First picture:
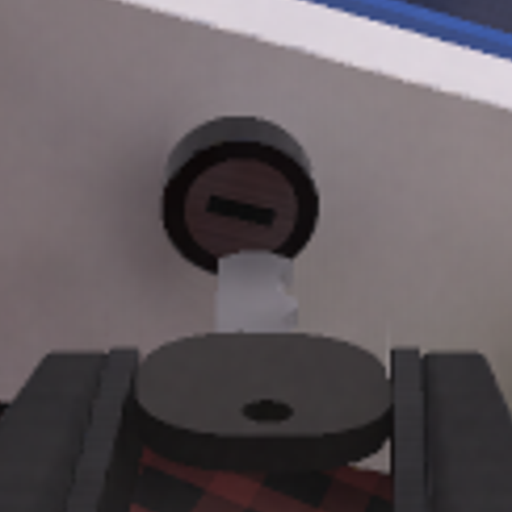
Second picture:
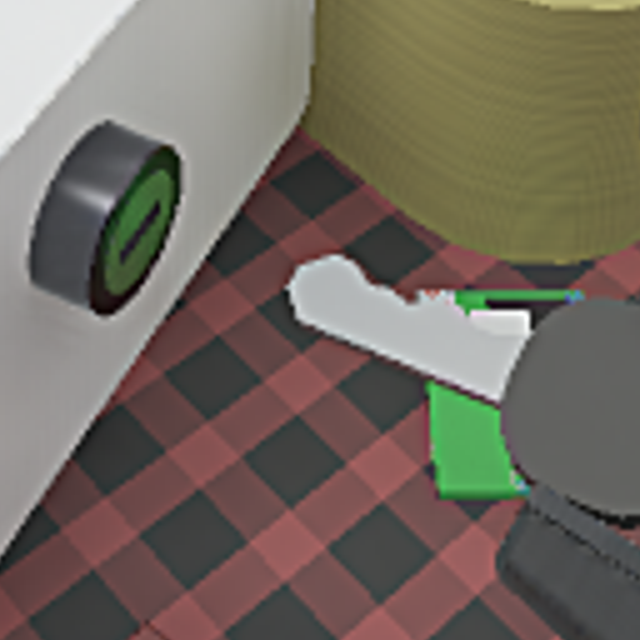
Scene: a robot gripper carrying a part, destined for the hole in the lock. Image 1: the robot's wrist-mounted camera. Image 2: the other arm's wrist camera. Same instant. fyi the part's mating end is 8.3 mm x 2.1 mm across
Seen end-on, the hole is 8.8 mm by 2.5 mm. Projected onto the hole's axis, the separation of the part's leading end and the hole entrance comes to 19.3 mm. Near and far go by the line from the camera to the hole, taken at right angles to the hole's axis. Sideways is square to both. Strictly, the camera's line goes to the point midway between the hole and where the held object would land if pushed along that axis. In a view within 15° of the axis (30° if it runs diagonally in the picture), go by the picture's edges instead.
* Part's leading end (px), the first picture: [255, 259]
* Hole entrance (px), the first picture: [241, 210]
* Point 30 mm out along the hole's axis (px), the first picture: [253, 328]
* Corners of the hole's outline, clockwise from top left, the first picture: [210, 194], [276, 210], [271, 227], [205, 211]
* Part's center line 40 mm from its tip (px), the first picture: [265, 415]
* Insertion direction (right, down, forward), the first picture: [-0.14, -0.43, 0.89]
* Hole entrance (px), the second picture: [139, 231]
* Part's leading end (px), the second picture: [295, 281]
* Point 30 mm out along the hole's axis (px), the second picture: [385, 336]
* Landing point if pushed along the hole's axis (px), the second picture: [139, 215]
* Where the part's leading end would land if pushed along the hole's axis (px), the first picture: [247, 192]
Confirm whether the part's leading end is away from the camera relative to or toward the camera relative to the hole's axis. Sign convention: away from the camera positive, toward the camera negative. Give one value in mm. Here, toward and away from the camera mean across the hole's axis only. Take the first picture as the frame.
-3
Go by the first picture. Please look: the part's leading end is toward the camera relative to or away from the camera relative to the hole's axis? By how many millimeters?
Toward, 3 mm
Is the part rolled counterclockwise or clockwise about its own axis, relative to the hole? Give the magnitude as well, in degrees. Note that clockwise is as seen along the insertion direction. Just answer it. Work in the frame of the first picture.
Counterclockwise, 14°
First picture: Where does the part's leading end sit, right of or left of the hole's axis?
Right
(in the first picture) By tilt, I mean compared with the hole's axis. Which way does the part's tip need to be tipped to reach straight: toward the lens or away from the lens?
Toward the lens, by 9°.
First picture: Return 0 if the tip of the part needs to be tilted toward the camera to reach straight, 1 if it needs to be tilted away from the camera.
0
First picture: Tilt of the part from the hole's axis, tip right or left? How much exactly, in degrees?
Right, 1°
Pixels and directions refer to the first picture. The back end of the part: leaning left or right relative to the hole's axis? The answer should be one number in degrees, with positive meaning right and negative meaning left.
-1
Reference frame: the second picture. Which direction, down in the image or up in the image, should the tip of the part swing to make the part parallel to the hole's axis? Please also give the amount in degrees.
Up, 1°
